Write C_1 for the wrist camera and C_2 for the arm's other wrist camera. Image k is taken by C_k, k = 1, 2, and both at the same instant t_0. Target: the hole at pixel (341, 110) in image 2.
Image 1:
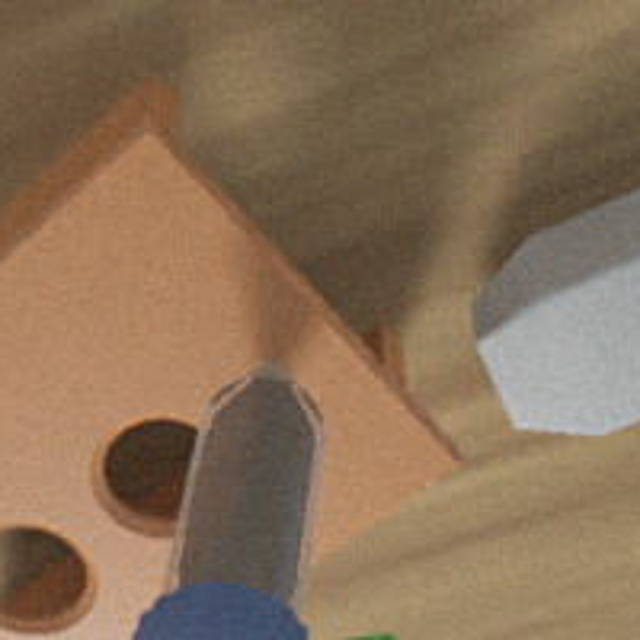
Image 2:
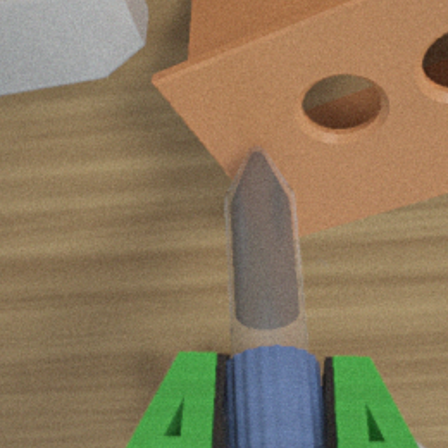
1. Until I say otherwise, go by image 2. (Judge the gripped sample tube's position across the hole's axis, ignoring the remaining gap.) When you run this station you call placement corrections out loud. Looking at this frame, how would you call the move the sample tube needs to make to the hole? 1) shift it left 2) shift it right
2

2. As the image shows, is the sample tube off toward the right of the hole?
No

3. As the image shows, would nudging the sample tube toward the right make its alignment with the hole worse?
No

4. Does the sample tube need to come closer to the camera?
Yes.

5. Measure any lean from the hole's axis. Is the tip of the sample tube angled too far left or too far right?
Too far left
